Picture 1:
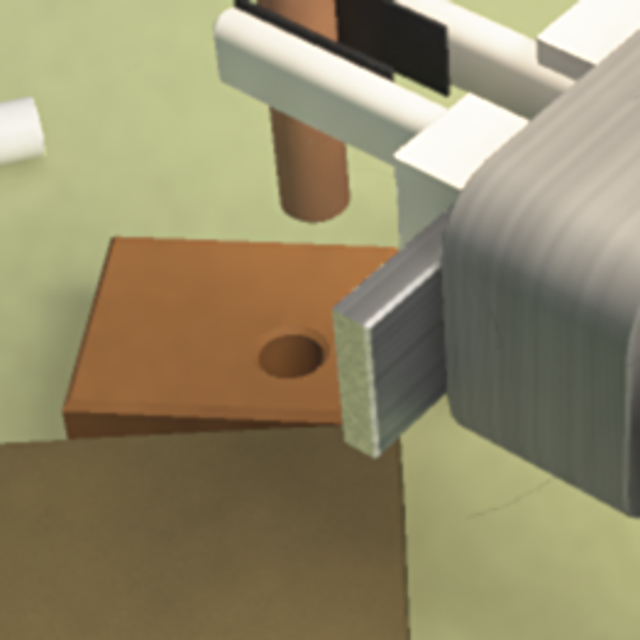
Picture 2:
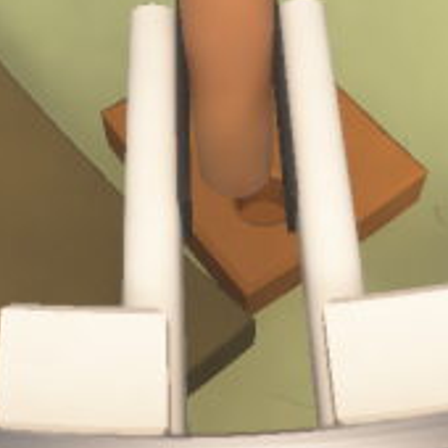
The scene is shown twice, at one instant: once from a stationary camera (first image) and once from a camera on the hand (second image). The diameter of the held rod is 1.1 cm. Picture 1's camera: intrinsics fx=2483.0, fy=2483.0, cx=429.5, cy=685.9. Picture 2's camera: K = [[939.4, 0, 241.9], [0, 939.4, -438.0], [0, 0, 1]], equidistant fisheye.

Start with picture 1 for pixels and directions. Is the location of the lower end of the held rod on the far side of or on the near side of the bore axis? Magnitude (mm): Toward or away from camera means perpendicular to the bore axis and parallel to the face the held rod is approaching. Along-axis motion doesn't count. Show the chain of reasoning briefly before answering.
Picture 1: lower end at [315, 202], bore at [290, 351]
Picture 2: lower end at [235, 168], bore at [264, 197]
Let g be the gap along the axis, d the offset away from picture 1's camera, and s the offset to the right in picture 1
s ≈ 6.4 mm
In picture 1 it looks 22.4 mm out along the axis: 0.74 g + 0.67 d - 0.01 s = 22.4
In picture 2 it looks -4.6 mm across the axis (right is positive): 0.63 d + 0.77 s = -4.6
Solving: g = 44.0 mm, d = -15.1 mm
Final answer: Near side, 15.1 mm
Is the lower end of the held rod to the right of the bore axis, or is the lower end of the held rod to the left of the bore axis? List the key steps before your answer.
Lower end at [315, 202], bore at [290, 351]
Gap along the axis ≈ 43.7 mm
Pushed straight in, it lands at [334, 408]
Its miss has a component of 37.8 px right
Scale that way ≈ 5.87 px/mm
Offset = 37.8 / 5.87 = 6.4 mm
Final answer: Right
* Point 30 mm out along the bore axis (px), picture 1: [275, 214]
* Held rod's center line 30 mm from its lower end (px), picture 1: [299, 42]
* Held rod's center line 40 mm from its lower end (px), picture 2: [227, 27]
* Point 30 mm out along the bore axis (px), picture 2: [268, 127]
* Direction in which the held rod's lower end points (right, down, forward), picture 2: [0.02, 0.89, 0.45]
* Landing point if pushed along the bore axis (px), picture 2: [236, 265]
